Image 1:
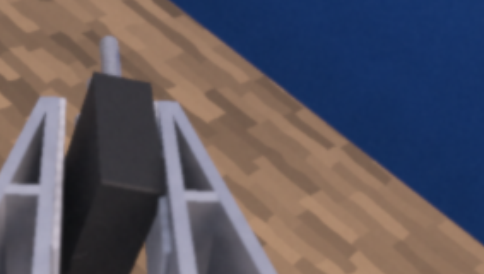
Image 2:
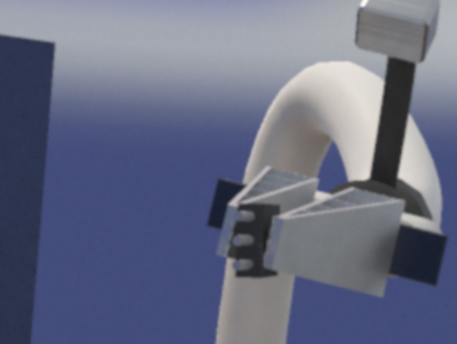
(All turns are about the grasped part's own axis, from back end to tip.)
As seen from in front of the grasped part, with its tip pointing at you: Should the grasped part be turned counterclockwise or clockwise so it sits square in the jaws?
clockwise

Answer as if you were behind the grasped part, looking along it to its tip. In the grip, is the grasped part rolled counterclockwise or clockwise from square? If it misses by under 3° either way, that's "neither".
clockwise

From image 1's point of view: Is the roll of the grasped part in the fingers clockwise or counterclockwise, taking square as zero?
clockwise
